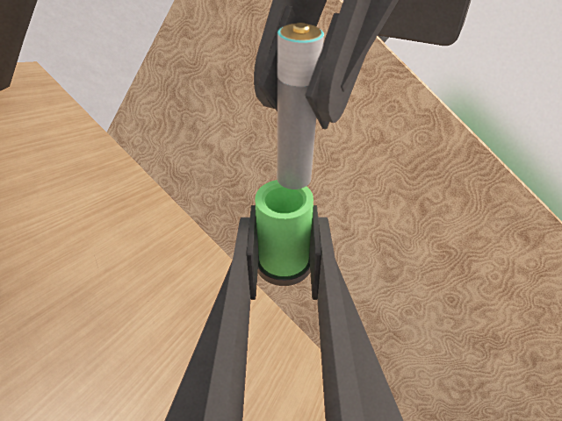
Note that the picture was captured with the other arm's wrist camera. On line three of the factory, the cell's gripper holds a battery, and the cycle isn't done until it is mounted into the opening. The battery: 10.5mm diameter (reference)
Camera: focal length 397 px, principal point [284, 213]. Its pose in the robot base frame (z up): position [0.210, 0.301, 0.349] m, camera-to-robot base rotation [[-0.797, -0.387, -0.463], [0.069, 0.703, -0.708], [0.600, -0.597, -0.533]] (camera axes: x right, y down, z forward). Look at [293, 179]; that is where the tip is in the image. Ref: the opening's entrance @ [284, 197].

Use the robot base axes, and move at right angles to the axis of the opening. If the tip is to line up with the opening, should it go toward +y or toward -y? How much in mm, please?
+y, 6.1 mm
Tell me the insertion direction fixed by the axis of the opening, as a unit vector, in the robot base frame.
[-0.60, 0.00, -0.80]
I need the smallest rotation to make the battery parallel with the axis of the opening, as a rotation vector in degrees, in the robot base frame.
[0, 1, 0]
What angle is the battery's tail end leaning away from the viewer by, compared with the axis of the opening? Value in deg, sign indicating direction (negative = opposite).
0
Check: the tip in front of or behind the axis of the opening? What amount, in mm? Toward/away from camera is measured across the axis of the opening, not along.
behind, 6.4 mm
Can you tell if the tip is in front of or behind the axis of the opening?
behind
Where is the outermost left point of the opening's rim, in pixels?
[264, 197]
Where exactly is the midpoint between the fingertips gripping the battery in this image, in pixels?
[294, 109]
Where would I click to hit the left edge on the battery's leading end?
[277, 178]
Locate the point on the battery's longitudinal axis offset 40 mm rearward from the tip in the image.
[300, 48]
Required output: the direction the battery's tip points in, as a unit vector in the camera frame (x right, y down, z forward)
[-0.02, 0.70, 0.71]
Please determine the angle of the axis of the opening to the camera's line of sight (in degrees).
47°
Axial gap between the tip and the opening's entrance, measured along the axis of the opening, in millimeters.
2.0 mm
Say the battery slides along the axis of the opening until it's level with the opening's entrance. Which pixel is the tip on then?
[293, 184]
